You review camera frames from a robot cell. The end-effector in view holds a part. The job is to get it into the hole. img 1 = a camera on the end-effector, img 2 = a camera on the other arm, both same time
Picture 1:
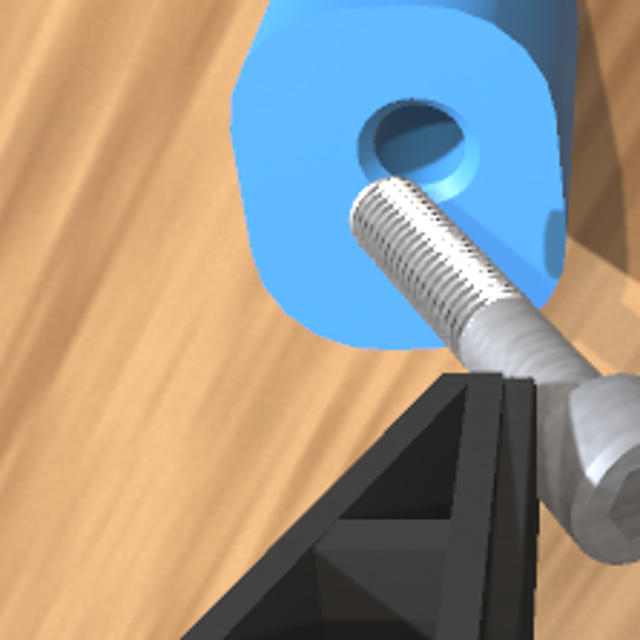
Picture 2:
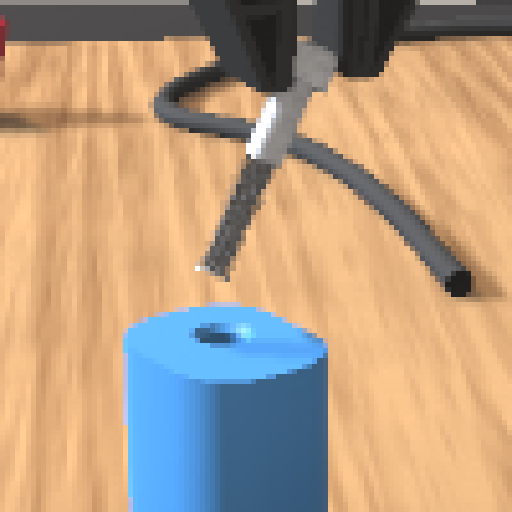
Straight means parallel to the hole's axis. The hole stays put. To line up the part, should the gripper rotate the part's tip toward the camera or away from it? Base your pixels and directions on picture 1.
Rotate the tip 10° toward the camera.
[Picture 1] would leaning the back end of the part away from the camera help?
yes
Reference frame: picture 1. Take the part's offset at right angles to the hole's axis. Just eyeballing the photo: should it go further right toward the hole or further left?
It should go further right.
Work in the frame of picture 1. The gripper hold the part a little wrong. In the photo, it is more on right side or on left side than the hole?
Left side
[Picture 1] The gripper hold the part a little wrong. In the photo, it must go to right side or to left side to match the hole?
Right side
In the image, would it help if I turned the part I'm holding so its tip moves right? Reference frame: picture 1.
Yes
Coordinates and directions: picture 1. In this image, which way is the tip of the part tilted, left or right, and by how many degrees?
Left, 29 degrees
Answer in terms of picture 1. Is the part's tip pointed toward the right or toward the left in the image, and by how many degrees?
Toward the left, 29°
